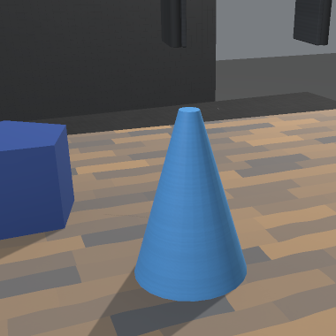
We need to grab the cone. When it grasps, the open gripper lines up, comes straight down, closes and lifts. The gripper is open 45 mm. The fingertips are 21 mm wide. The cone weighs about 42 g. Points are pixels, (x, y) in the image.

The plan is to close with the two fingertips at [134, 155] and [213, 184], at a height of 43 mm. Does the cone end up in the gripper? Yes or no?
Yes
